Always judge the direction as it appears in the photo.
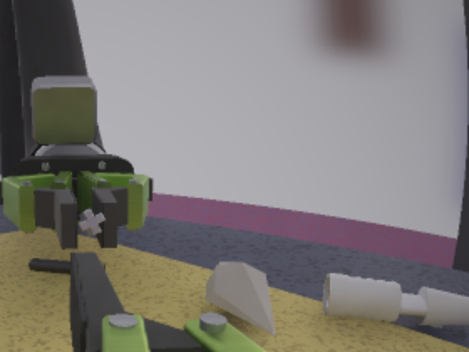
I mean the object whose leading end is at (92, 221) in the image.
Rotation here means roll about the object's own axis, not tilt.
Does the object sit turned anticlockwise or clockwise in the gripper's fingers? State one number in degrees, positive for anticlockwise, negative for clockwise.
24
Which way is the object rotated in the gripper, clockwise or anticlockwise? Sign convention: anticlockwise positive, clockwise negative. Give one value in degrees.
24
